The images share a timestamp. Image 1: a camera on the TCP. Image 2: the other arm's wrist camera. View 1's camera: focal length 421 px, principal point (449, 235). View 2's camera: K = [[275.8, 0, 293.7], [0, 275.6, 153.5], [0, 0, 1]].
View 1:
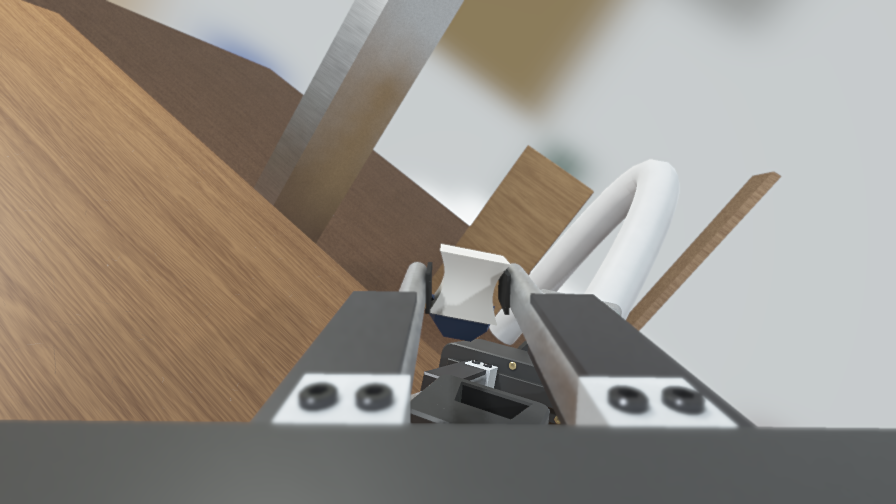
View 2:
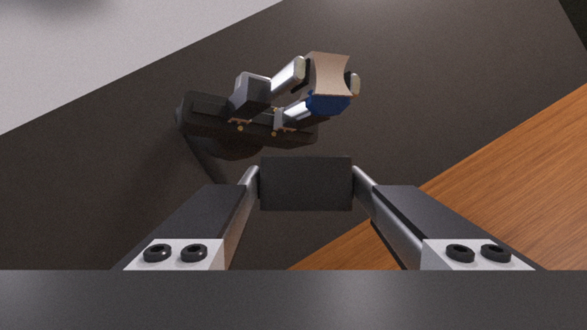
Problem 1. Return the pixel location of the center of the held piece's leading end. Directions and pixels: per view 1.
(456, 336)
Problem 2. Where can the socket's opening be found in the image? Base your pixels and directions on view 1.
(489, 400)
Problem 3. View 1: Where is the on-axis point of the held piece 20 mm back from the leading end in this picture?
(466, 287)
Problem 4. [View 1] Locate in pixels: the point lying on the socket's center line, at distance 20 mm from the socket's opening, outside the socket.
(494, 352)
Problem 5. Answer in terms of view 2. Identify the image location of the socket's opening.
(302, 156)
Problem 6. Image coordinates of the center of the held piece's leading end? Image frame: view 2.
(326, 115)
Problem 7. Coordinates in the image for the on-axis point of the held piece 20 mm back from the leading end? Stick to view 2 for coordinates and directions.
(323, 82)
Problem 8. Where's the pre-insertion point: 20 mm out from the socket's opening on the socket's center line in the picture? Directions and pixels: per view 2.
(302, 121)
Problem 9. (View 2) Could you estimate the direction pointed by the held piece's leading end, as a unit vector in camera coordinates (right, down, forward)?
[0.07, 1.00, -0.02]
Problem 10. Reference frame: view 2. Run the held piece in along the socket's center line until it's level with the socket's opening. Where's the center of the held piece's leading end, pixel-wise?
(326, 157)
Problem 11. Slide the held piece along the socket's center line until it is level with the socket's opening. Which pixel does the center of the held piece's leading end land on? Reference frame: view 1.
(450, 395)
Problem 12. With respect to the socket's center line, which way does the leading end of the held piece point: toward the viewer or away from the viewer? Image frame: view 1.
Toward
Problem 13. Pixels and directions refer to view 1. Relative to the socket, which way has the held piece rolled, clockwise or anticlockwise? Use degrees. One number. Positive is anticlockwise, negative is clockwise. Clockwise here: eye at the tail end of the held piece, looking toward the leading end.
+26
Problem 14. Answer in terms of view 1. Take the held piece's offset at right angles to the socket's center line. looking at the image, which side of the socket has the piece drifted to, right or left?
left
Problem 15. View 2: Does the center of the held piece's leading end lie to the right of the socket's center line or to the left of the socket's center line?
Right
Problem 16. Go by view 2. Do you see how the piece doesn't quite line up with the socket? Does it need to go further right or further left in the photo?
It needs to go further left.
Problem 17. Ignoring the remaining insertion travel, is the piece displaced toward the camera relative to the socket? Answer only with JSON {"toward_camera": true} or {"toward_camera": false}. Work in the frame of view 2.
{"toward_camera": false}
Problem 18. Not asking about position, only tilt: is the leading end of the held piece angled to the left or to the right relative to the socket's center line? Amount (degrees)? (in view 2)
4° right
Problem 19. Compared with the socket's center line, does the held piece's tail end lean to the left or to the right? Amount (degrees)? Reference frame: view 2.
4° left
